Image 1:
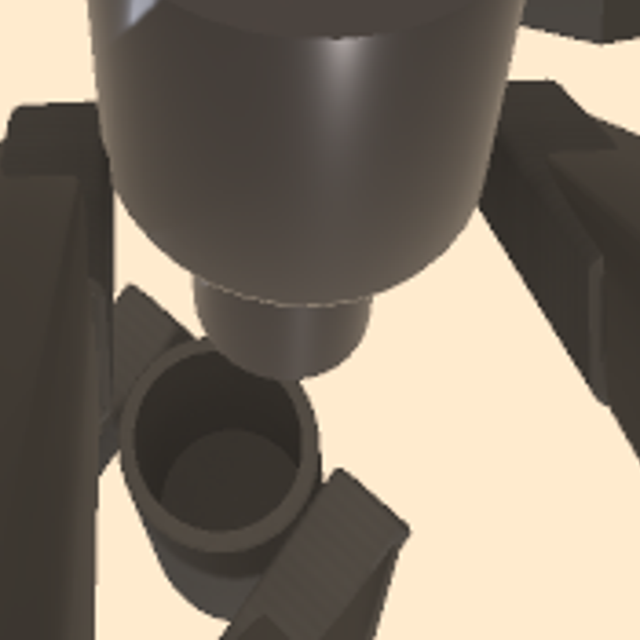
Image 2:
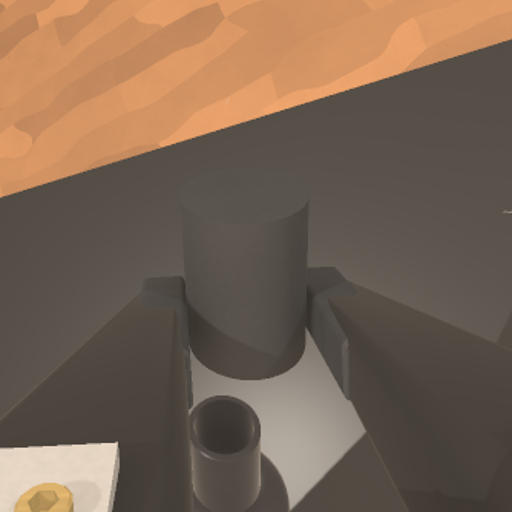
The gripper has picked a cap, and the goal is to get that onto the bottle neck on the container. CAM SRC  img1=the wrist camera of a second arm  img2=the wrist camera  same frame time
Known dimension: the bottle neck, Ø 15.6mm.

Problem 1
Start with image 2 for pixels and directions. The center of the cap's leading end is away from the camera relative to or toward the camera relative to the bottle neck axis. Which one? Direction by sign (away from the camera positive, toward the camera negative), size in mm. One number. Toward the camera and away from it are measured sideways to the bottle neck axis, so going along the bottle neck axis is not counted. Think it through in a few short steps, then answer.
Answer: Image 2: leading end at x=246, y=338, bottle neck at x=223, y=425
Image 1: leading end at x=217, y=437, bottle neck at x=281, y=294
Let g be the gap along the axis, d the offset away from image 2's camera, and s the offset to the right in image 2
s ≈ 4.7 mm
In image 2 it looks 14.2 mm out along the axis: 0.58 g + 0.81 d - 0.02 s = 14.2
In image 1 it looks 14.4 mm out along the axis: 0.47 g - 0.77 d - 0.43 s = 14.4
Solving: g = 29.4 mm, d = -3.4 mm
Final answer: -3.4
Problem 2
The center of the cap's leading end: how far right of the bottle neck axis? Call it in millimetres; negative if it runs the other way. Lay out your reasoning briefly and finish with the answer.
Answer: Leading end at x=246, y=338, bottle neck at x=223, y=425
Gap along the axis ≈ 29.4 mm
Pushed straight on, it lands at x=246, y=441
Its miss has a component of 22.6 px right
Scale that way ≈ 4.82 px/mm
Offset = 22.6 / 4.82 = 4.7 mm
Final answer: 4.7
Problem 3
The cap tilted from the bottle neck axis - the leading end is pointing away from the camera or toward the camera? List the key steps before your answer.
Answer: Leading end at x=246, y=338
20 mm back along its center line: x=244, y=242
If it were straight, that would be at x=245, y=251
The difference has a component of 9.6 px away from the camera
At about 3.77 px/mm, that's 9.6 / 3.77 = 2.5 mm
Its tail end leans asin(2.5 / 20) = 7° that way, so its leading end points toward the camera
Final answer: toward
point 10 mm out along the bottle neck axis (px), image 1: x=278, y=348
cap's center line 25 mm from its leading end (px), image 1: x=235, y=509
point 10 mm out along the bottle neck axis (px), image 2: x=222, y=394
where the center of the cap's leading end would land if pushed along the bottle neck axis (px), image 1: x=215, y=293
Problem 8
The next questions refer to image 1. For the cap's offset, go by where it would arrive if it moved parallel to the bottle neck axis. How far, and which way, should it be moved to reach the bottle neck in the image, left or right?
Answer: 5.8 mm right
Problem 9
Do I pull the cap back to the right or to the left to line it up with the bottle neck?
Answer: right
